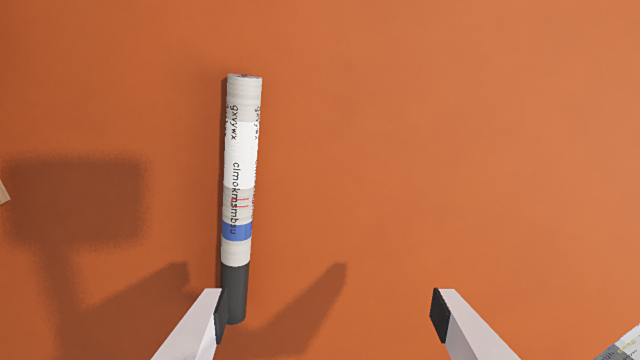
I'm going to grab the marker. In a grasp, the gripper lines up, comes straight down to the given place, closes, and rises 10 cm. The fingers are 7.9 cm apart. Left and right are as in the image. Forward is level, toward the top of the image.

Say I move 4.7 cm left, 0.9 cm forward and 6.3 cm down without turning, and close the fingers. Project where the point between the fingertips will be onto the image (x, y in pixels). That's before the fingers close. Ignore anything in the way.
(235, 212)

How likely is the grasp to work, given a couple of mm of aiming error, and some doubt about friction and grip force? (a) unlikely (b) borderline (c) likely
b
